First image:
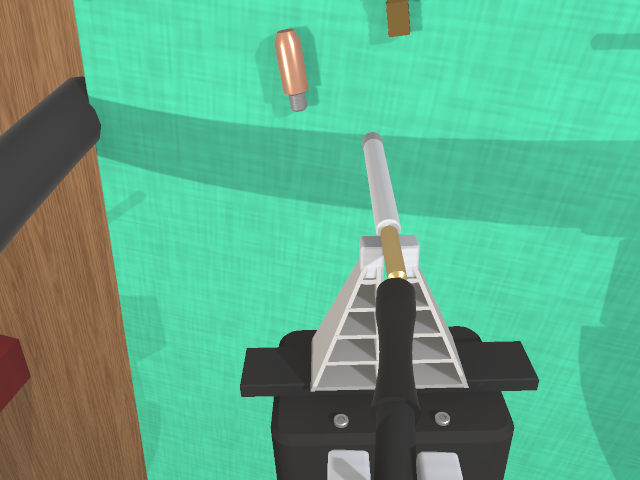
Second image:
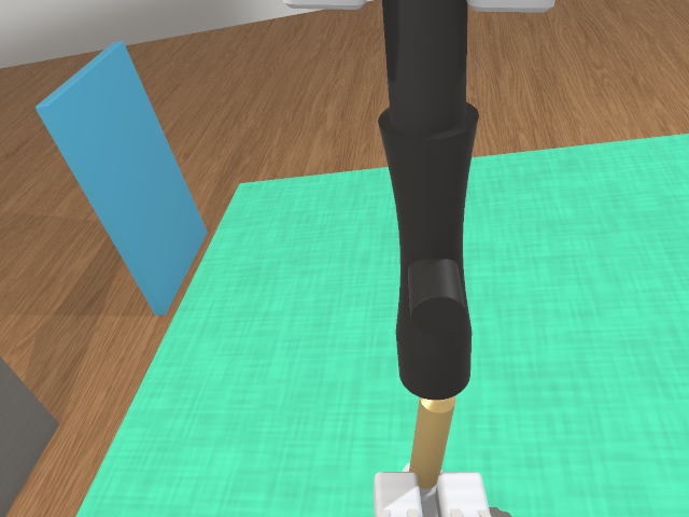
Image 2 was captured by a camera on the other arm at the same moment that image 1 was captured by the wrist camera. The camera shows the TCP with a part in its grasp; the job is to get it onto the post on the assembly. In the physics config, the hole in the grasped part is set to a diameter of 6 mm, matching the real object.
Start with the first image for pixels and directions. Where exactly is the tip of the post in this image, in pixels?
(397, 281)
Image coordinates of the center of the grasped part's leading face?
(395, 292)
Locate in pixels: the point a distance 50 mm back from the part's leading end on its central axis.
(395, 452)
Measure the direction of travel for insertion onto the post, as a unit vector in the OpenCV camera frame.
[0.01, -0.57, 0.82]
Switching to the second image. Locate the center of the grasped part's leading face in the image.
(434, 372)
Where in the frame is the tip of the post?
(438, 393)
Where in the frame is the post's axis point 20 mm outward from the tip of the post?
(454, 300)
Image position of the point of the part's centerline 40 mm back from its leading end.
(427, 123)
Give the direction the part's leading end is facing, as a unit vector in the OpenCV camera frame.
[0.12, 0.78, 0.61]
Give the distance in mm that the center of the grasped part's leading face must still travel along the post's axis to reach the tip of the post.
4.9 mm
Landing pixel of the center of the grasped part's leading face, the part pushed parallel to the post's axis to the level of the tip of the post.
(431, 392)
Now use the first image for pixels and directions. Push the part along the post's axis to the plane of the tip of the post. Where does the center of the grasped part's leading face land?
(393, 281)
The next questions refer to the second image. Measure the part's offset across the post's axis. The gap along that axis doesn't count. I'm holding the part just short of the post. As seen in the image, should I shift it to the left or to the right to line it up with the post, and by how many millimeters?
To the right, 1.1 mm
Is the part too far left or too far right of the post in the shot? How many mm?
Left, 1.1 mm
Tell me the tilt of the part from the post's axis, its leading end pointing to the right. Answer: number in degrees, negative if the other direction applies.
+7
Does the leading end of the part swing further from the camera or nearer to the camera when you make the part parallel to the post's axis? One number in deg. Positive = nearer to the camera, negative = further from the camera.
0
